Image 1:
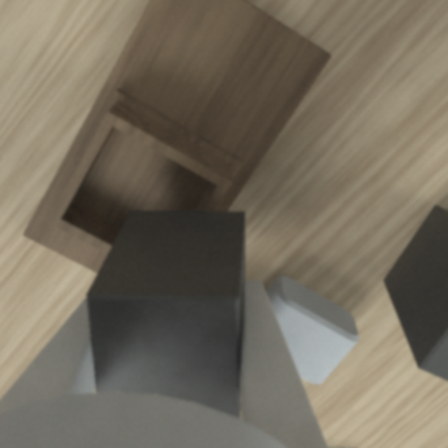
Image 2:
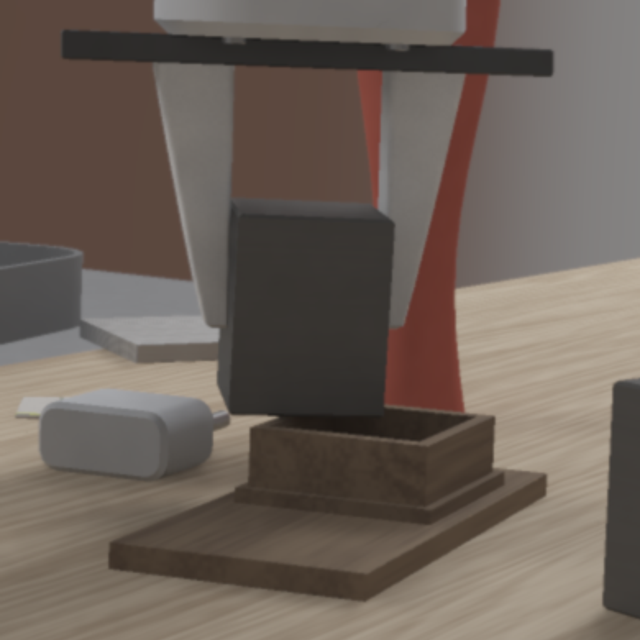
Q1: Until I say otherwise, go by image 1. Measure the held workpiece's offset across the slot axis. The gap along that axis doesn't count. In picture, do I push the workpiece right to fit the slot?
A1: No
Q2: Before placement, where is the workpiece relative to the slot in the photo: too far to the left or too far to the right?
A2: It's too far to the right.
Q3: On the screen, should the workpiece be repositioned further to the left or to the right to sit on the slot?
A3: It should be repositioned further to the left.
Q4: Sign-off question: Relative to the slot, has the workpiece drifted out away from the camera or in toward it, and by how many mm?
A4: Out away from the camera, 12.6 mm
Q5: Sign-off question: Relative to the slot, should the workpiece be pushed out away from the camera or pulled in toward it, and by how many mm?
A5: In toward the camera, 12.6 mm
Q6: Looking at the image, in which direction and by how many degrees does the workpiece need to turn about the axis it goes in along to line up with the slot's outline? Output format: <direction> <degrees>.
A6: clockwise 32
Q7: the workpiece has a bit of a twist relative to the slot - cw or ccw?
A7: ccw
